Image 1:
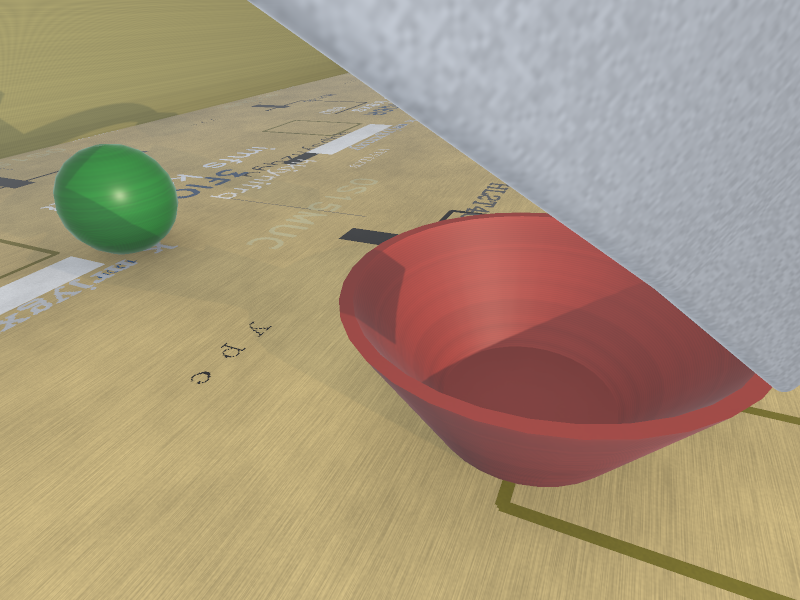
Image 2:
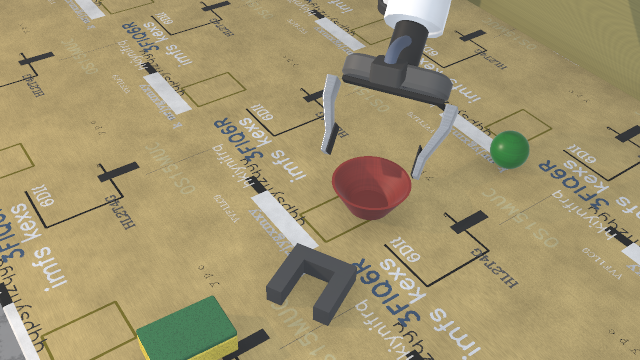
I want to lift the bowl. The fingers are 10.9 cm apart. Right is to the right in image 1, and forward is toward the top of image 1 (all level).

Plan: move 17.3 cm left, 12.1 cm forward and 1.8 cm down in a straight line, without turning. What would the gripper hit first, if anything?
Nothing
